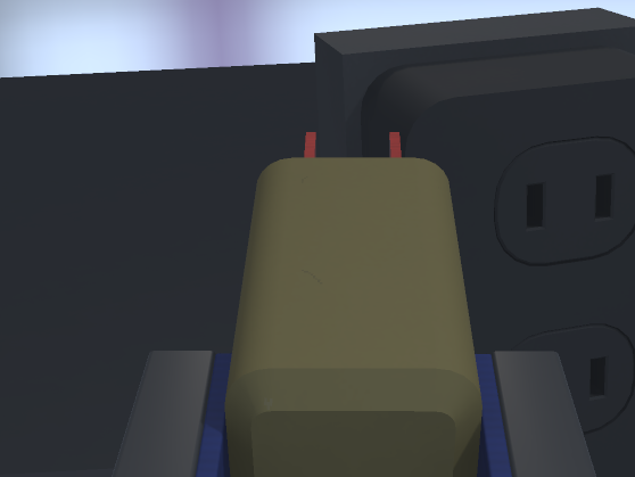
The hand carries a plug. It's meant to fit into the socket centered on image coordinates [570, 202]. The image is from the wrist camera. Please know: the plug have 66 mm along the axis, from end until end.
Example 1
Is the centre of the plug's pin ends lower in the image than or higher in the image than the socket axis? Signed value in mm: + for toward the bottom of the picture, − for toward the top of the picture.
-13.4

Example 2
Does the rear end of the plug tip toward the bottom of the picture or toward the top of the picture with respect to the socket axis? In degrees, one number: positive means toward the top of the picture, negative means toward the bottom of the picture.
-14

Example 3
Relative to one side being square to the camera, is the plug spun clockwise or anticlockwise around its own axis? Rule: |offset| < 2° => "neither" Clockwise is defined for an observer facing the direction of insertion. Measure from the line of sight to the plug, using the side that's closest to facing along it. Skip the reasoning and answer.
neither

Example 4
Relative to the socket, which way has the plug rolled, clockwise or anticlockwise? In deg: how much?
0°

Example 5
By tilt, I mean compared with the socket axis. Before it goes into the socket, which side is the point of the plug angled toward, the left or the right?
It's angled toward the right.

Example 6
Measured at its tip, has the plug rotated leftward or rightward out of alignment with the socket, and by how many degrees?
Rightward, 15°

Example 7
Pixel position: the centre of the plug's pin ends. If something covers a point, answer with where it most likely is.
(352, 148)

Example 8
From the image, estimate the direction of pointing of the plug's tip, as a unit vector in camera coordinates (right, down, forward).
[0.01, -0.50, 0.86]

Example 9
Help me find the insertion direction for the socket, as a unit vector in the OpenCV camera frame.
[-0.25, -0.28, 0.93]

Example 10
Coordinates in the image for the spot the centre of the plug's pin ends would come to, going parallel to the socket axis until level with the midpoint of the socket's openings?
(346, 142)
